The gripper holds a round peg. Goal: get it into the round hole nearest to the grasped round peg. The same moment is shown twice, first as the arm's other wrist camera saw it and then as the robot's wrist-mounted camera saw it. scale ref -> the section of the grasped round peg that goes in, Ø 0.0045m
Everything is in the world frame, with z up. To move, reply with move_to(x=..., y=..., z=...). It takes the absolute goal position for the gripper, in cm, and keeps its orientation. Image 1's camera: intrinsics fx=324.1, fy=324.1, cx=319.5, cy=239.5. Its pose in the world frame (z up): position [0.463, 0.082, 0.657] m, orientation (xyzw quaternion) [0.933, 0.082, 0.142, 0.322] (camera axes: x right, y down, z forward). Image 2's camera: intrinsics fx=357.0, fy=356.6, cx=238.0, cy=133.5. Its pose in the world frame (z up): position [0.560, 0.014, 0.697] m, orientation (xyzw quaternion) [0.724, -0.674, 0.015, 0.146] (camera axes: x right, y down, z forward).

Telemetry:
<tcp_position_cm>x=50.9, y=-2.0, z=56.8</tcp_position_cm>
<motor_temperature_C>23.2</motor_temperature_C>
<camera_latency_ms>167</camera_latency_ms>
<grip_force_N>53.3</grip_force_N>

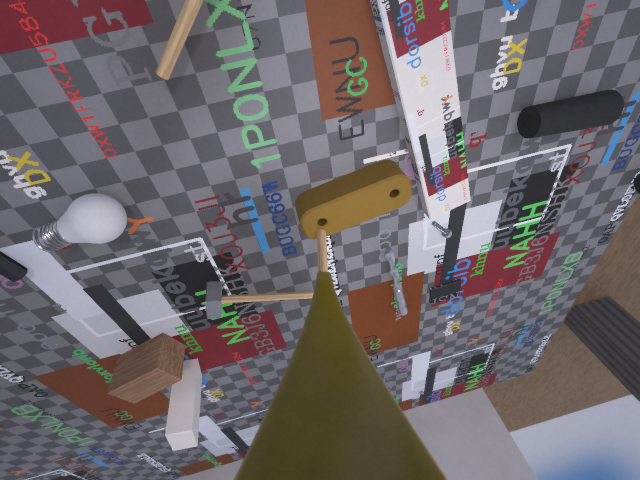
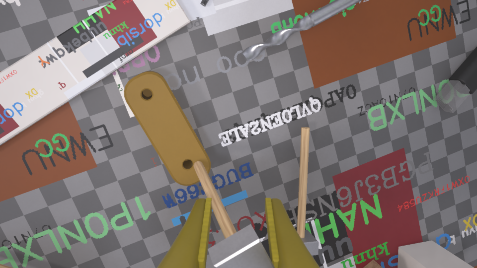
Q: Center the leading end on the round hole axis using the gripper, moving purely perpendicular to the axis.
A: move_to(x=50.9, y=-1.5, z=56.8)
